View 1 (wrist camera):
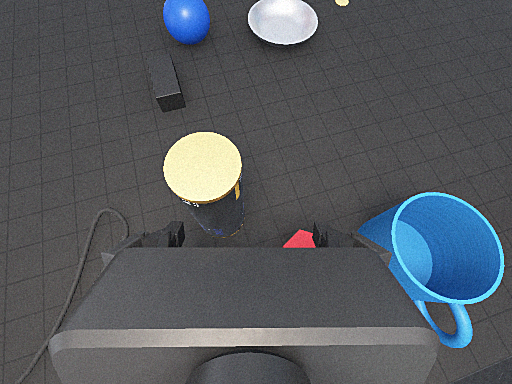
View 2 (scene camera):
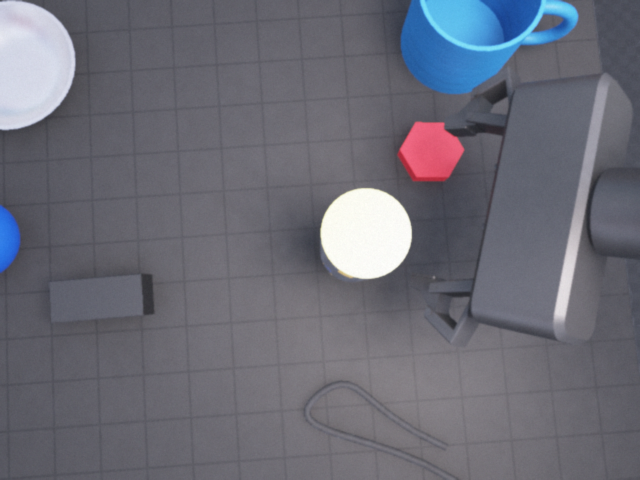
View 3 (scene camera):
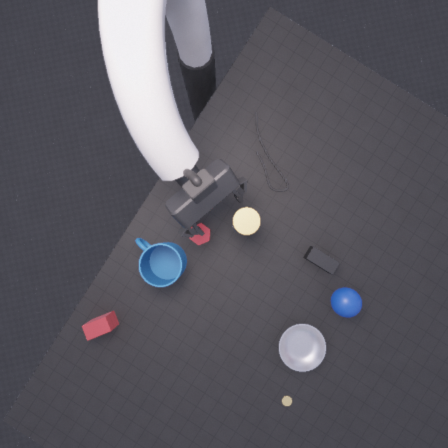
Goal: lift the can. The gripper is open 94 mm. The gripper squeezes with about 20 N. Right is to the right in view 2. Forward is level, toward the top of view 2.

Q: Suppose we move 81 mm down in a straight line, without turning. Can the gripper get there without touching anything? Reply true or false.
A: true
